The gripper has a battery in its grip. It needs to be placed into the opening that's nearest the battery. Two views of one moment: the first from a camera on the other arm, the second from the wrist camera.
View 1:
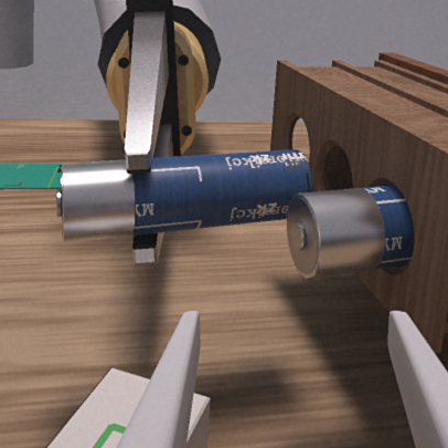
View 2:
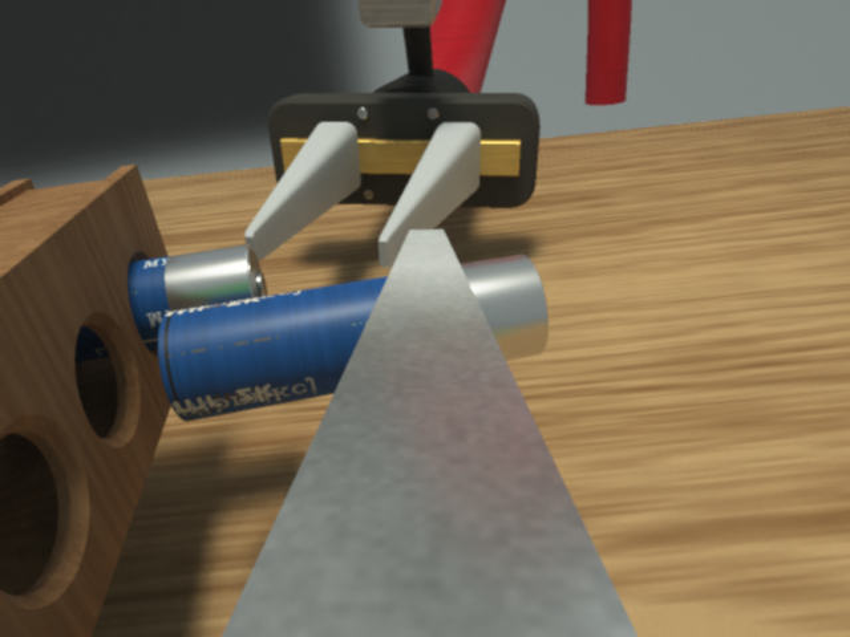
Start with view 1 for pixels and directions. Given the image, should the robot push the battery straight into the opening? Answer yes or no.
Yes. It's lined up and straight, so slide it straight in.
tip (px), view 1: [299, 183]
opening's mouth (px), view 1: [333, 179]
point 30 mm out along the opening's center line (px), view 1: [244, 186]
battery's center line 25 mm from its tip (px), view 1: [222, 189]
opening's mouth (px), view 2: [111, 378]
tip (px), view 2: [178, 366]
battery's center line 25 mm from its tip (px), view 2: [310, 343]
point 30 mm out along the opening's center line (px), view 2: [274, 349]
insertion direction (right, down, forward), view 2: [-0.98, 0.17, -0.13]
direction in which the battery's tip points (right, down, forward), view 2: [-0.98, 0.17, -0.13]
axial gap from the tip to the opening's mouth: 12 mm
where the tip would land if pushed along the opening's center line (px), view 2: [111, 378]
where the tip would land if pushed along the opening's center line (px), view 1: [333, 180]
